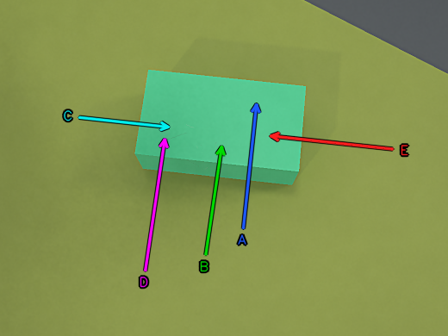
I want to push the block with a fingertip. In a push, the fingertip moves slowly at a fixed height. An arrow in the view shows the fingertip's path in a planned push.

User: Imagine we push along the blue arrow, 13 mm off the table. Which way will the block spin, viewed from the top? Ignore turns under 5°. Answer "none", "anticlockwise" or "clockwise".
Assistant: anticlockwise
